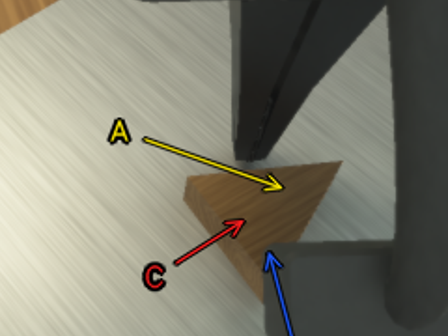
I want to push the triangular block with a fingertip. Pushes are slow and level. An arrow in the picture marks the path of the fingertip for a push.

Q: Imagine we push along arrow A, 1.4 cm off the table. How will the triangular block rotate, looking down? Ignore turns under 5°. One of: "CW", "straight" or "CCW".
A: CW
